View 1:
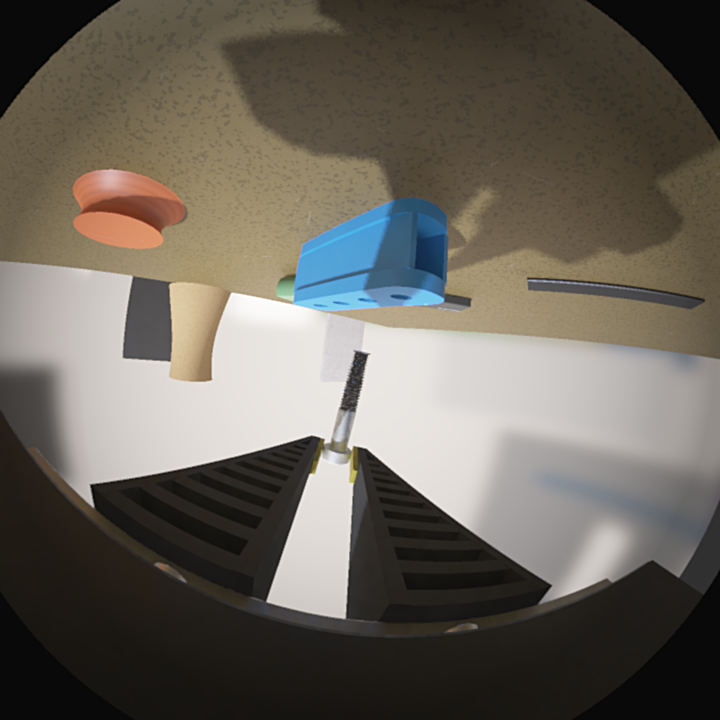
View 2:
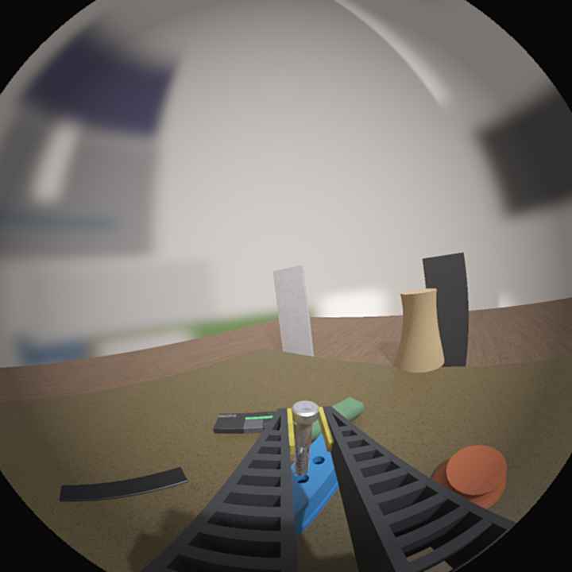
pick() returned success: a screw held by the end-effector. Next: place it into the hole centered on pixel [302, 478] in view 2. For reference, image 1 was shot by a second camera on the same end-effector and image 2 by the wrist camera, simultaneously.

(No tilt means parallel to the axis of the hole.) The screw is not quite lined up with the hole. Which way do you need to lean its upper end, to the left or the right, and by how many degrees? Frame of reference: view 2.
To the left, 7.1°
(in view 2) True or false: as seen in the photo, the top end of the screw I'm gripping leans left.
False
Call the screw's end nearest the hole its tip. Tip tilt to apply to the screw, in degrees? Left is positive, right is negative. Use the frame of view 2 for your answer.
-7.1°
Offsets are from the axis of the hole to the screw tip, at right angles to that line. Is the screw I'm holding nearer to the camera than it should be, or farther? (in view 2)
It's nearer than it should be.
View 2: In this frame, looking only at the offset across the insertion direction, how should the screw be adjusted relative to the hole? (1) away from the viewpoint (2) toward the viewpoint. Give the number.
1
